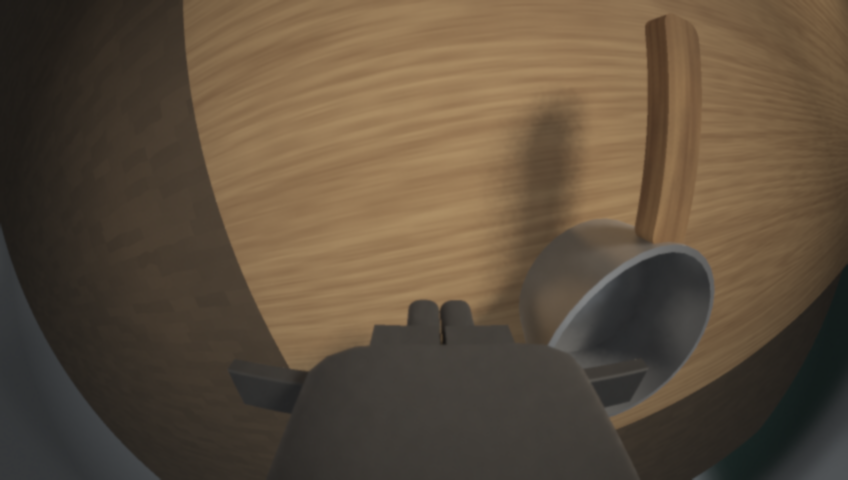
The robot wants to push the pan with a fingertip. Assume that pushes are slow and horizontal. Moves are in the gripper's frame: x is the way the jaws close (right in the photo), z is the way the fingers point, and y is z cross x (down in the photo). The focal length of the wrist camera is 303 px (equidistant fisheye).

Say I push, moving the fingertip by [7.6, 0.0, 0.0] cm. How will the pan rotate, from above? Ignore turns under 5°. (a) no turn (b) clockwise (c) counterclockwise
b

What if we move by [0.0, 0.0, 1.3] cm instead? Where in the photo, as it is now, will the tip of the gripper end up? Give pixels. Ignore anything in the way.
[438, 293]

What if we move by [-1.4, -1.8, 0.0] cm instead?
[405, 270]

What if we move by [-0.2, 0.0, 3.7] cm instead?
[432, 270]

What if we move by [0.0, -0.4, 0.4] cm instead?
[439, 294]

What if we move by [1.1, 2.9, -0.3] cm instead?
[461, 362]

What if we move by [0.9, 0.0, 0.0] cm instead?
[461, 308]
